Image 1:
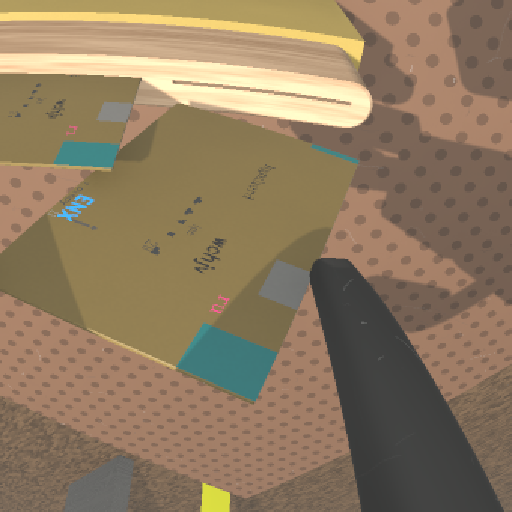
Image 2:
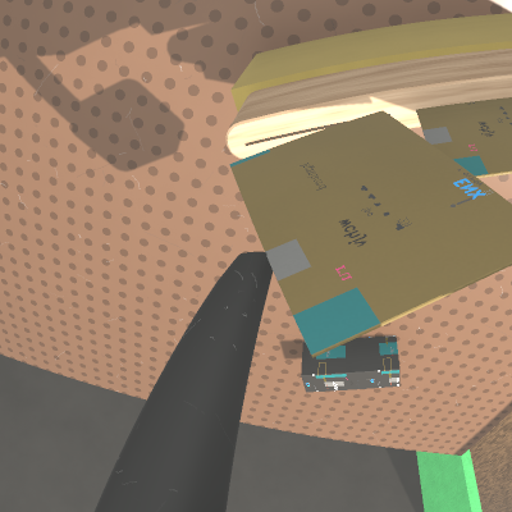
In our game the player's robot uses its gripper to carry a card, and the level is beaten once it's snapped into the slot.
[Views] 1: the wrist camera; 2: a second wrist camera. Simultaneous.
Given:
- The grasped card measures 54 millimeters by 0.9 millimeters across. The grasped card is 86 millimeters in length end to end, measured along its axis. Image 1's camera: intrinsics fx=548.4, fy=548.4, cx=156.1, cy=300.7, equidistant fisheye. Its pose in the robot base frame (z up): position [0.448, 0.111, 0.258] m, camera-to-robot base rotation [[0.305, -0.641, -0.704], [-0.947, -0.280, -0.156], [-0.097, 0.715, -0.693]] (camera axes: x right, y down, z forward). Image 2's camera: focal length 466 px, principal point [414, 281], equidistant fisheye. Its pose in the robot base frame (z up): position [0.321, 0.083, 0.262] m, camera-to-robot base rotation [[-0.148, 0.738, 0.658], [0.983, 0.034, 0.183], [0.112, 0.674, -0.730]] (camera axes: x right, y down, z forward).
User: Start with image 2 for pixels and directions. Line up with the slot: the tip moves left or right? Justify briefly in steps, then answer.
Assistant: Tip at [308, 135], slot at [315, 129]
Gap along the axis ≈ 16.0 mm
Pushed straight in, it lands at [311, 117]
Its miss has a component of 5.8 px left
Scale that way ≈ 2.78 px/mm
Offset = 5.8 / 2.78 = 2.1 mm
Final answer: right
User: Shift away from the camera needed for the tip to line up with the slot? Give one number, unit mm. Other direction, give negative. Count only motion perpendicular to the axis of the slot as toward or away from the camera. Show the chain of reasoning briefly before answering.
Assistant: Image 2: tip at [308, 135], slot at [315, 129]
Image 1: tip at [266, 129], slot at [263, 91]
Let g be the gap along the axis, d the offset away from image 2's camera, and s the offset to the right in image 2
s ≈ -2.1 mm
In image 2 it looks 2.6 mm out along the axis: 0.41 g + 0.91 d + 0.01 s = 2.6
In image 1 it looks 10.7 mm out along the axis: 0.41 g - 0.7 d - 0.58 s = 10.7
Solving: g = 15.9 mm, d = -4.3 mm
Final answer: 4.3
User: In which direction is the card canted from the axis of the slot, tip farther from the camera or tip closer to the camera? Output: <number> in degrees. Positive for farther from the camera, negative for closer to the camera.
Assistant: 8
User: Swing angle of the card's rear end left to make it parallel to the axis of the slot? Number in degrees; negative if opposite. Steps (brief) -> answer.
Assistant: Tip at [308, 135]
50 mm back along its center line: [368, 204]
If it were straight, that would be at [292, 224]
The difference has a component of 72.7 px right
At about 4.19 px/mm, that's 72.7 / 4.19 = 17.4 mm
Its rear end leans asin(17.4 / 50) = 20° that way, so its tip points left
Final answer: 20
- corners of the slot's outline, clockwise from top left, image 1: [176, 80], [348, 101], [347, 105], [175, 84]
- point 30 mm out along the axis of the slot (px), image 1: [271, 139]
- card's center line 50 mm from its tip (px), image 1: [192, 221]
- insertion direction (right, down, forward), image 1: [0.10, -0.71, 0.69]
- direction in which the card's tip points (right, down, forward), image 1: [0.46, -0.62, 0.64]
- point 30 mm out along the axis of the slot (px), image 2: [309, 168]
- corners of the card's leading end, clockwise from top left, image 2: [233, 162], [378, 111], [379, 113], [234, 164]
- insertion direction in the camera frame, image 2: [-0.11, -0.67, 0.73]
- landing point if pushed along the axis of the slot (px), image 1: [262, 105]
